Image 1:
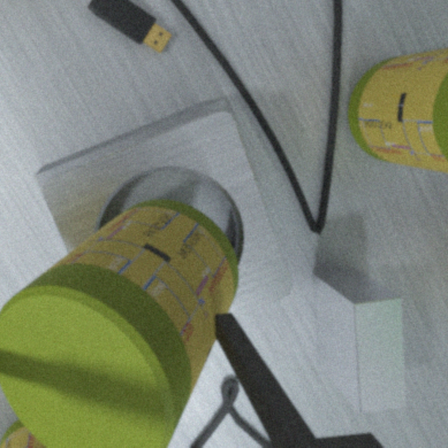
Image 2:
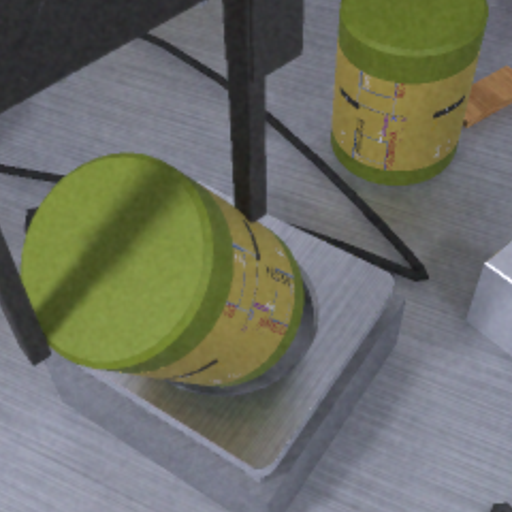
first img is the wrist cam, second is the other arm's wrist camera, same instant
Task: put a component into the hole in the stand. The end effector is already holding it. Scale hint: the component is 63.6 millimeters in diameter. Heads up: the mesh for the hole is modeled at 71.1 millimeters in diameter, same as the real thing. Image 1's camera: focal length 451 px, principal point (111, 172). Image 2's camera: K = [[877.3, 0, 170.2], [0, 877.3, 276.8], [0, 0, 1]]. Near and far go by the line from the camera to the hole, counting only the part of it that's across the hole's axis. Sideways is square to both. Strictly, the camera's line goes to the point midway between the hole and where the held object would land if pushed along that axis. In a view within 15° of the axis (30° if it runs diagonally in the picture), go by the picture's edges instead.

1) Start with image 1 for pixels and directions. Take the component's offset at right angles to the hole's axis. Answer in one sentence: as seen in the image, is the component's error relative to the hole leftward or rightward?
Its error is leftward.

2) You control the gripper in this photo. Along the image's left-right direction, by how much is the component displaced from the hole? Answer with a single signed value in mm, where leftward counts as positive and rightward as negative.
+4.8 mm

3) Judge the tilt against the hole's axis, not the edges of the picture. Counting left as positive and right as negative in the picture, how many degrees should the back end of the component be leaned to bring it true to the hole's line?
-30°

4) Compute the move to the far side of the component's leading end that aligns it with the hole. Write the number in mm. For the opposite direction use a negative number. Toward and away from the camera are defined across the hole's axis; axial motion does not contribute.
-3.9

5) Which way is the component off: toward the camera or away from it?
Away from the camera, 3.9 mm.

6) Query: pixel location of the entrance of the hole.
(169, 241)

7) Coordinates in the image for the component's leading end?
(169, 263)

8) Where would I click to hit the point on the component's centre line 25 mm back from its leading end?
(149, 288)

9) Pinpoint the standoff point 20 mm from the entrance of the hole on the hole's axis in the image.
(177, 254)

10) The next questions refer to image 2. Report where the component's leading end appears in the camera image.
(223, 301)

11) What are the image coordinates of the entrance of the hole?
(222, 310)

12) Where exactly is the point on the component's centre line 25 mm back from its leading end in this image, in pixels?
(195, 291)

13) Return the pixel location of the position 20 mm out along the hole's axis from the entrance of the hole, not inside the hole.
(219, 281)

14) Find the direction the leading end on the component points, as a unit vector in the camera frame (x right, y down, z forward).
[0.43, 0.17, 0.88]

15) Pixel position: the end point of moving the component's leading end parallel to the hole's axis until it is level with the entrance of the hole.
(225, 323)

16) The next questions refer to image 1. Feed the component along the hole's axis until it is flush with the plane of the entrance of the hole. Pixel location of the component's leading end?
(164, 252)

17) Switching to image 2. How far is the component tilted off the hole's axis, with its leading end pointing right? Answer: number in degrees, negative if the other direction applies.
22

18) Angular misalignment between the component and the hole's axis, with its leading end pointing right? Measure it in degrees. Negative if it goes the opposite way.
22
